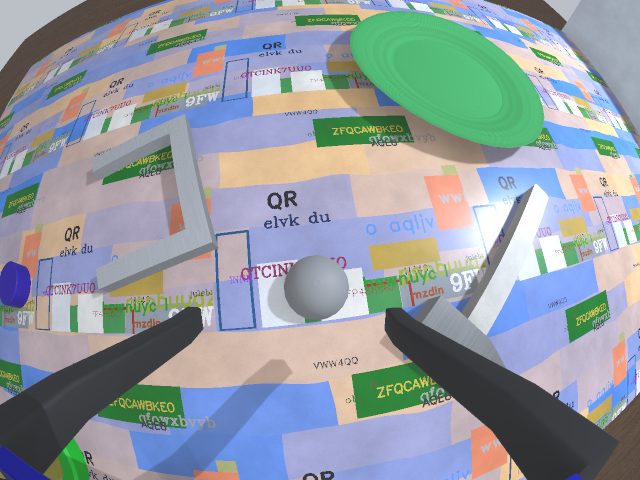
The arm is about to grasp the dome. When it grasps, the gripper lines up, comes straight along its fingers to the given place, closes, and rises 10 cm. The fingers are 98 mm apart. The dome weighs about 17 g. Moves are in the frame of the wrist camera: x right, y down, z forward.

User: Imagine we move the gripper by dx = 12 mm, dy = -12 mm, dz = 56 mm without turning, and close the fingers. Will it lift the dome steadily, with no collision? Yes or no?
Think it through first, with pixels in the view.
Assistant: Open fingertips: [247, 283] and [384, 282]
Their height above the table: 9 mm
Way in: clear.
The fingers overlap it by 16 mm from their tips.
Width at the pads: 44 mm
Once gripped, the pads press on it about 25° from head-on.
Weight: about 17 g
Center of mass: [316, 285]
The pads can hold that.
Answer: Yes
